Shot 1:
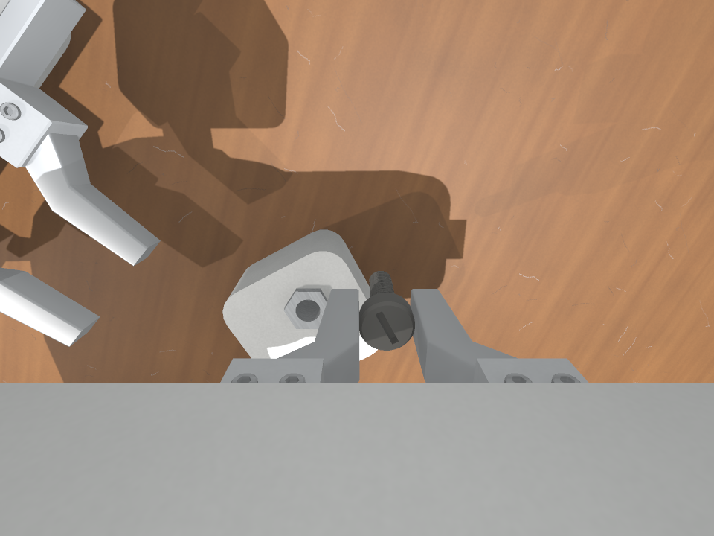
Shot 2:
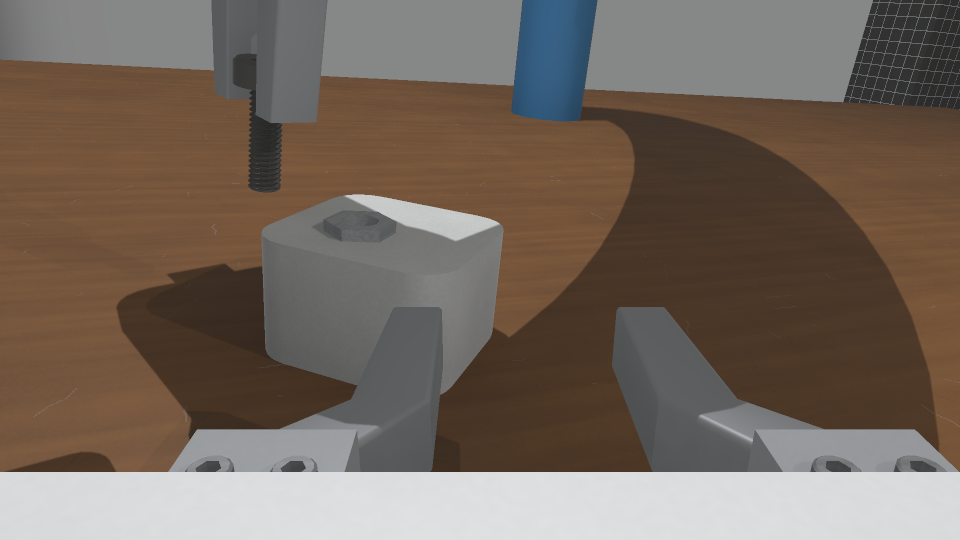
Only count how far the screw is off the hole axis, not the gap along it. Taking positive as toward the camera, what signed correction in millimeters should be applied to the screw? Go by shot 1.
-11 mm
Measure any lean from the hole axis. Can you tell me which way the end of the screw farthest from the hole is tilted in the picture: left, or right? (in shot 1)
Left
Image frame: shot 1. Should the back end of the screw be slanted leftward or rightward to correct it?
It should be slanted rightward.
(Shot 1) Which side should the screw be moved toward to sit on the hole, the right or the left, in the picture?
left
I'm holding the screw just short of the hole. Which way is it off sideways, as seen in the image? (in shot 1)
Right.
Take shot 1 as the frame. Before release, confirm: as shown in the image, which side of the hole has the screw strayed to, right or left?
Right
